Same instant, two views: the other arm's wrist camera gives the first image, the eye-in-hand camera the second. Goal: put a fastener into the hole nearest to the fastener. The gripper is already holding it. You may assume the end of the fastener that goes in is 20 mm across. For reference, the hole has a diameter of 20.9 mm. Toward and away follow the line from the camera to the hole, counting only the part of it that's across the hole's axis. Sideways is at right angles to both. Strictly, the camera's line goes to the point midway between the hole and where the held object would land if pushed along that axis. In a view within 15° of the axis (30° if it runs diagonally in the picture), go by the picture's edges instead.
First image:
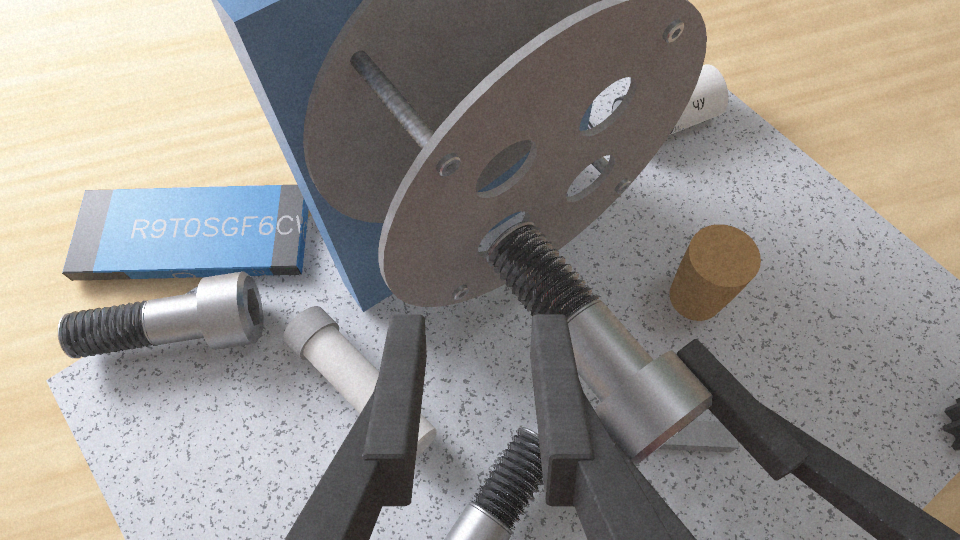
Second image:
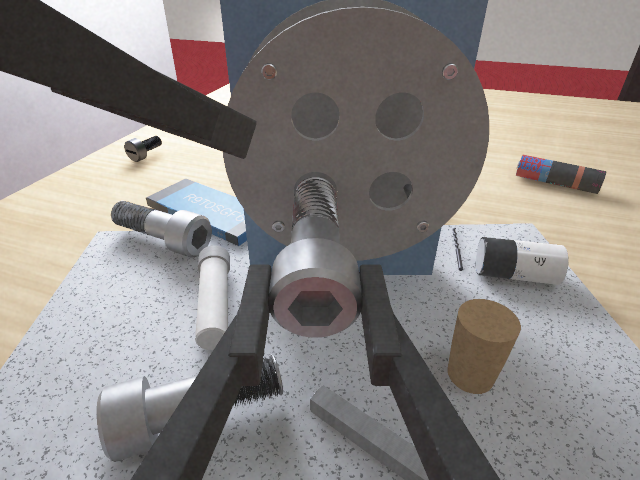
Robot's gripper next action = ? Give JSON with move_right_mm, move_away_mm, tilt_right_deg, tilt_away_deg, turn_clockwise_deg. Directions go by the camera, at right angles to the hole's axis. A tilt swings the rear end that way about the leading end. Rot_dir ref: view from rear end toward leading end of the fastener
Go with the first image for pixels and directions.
{"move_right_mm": 0.0, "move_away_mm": 0.0, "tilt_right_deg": 0, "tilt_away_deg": 0, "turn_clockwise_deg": 0}
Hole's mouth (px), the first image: (504, 234)
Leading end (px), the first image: (509, 241)
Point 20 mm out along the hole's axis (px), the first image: (542, 280)
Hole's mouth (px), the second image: (315, 191)
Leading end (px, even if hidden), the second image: (315, 194)
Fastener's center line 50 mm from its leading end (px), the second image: (315, 259)
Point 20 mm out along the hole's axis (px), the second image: (315, 213)
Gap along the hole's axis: 3 mm
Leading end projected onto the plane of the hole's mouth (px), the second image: (315, 191)
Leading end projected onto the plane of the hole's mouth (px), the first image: (504, 234)
